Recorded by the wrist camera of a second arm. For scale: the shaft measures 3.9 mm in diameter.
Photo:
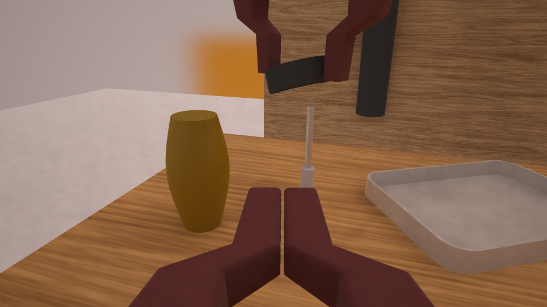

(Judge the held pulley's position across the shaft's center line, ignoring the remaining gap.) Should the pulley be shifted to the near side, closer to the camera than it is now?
Yes
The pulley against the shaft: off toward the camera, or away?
away
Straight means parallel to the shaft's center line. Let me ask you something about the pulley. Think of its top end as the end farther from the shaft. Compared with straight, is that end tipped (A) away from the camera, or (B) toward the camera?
A
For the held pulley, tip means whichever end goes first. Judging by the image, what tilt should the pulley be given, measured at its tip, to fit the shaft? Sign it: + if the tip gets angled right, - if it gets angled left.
-14°
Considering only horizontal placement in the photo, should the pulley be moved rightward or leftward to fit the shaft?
It should be moved rightward.
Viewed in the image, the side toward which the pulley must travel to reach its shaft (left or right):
Right
